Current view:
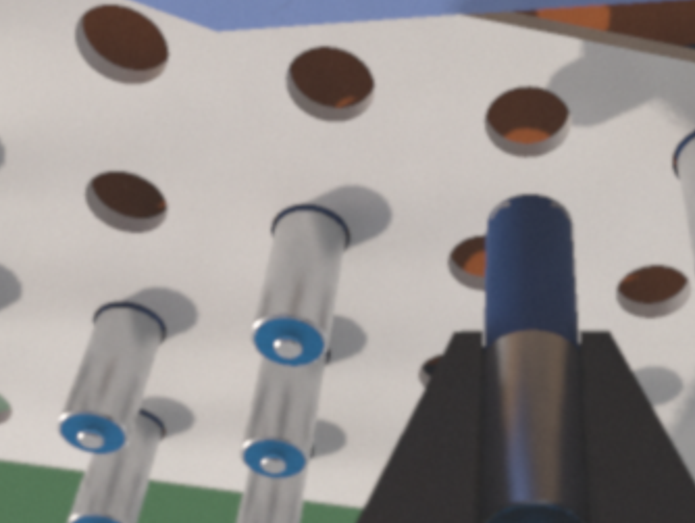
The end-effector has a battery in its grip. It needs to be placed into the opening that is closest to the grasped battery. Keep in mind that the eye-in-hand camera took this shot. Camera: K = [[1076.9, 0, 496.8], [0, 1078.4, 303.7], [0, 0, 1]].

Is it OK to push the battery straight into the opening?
Yes. It's lined up and straight, so slide it straight in.

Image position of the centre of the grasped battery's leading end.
(529, 224)

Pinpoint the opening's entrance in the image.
(527, 122)

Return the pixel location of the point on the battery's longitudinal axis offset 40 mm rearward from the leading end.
(533, 499)

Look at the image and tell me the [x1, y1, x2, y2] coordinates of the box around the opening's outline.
[484, 86, 570, 157]

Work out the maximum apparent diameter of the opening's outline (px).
87 px

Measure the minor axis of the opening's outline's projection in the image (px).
71 px

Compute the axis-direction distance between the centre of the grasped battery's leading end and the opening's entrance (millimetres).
21.4 mm

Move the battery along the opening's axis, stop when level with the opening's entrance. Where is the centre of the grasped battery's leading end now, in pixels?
(527, 121)

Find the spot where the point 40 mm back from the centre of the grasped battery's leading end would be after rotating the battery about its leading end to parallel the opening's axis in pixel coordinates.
(534, 499)
